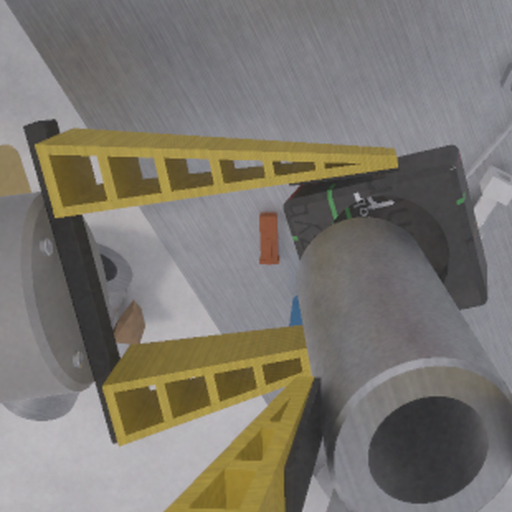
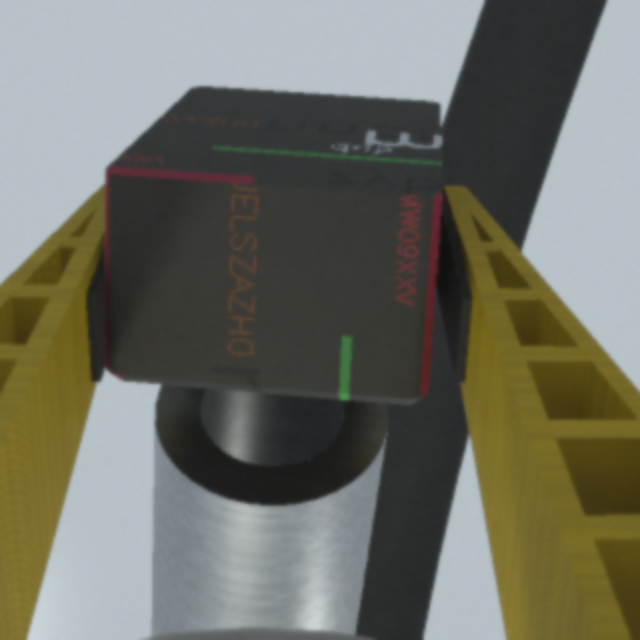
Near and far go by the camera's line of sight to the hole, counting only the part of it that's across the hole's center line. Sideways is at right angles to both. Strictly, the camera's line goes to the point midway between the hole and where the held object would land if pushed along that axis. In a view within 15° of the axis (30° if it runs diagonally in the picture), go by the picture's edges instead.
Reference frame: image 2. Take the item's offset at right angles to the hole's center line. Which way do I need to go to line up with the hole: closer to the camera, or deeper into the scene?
Deeper into the scene.

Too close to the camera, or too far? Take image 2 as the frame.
Too close.

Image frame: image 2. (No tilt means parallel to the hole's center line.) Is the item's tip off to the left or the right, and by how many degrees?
The right, 2°

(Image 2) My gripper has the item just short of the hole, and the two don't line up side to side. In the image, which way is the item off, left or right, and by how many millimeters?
Left, 1.9 mm

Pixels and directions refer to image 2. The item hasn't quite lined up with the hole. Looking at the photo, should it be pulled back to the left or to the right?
It should be pulled back to the right.

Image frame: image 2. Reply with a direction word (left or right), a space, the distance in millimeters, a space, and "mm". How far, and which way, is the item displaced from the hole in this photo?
left 1.9 mm

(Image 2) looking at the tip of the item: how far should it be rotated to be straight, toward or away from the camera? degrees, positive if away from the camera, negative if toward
+15°

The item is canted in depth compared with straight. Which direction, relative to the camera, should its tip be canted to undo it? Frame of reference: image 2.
Away from the camera

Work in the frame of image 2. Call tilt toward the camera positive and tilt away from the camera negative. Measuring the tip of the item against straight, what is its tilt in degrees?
+15°
